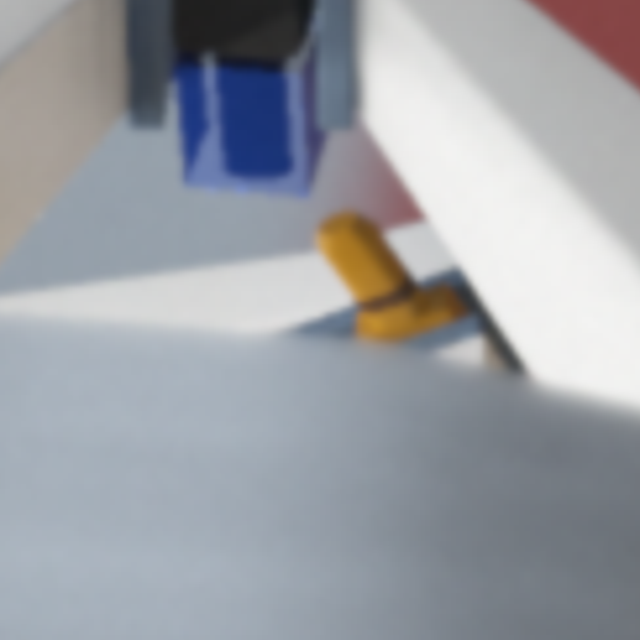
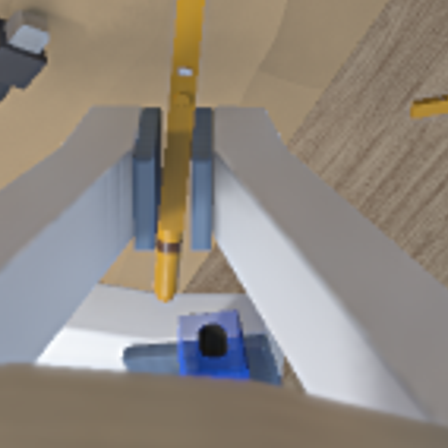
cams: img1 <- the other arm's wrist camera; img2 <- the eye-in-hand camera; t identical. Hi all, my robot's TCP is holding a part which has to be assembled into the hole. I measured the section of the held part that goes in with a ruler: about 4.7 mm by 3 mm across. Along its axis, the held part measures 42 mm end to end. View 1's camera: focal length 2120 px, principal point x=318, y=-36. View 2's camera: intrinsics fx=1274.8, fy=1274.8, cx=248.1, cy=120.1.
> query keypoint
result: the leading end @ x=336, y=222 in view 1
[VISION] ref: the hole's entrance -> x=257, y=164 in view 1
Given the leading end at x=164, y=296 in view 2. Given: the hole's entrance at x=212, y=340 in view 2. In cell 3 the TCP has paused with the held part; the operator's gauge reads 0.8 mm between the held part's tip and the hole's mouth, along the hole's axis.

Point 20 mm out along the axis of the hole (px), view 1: x=273, y=362
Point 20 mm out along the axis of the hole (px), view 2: x=212, y=229
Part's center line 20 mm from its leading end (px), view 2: x=178, y=143
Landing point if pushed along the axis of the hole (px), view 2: x=165, y=300
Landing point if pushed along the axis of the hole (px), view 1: x=336, y=214

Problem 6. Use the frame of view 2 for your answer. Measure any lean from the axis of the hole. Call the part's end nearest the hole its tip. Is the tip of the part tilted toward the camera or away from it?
toward

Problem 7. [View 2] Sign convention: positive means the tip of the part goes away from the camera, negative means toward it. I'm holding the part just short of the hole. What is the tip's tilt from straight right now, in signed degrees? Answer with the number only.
-25

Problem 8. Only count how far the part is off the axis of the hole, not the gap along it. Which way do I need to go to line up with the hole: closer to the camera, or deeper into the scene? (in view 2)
Closer to the camera.

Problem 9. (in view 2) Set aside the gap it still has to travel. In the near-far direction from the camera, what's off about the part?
It's too far from the camera.

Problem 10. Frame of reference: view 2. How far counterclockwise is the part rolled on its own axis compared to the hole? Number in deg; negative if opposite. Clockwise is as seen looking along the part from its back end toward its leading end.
-9

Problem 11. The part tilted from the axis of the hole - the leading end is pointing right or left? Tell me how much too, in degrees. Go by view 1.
26° left
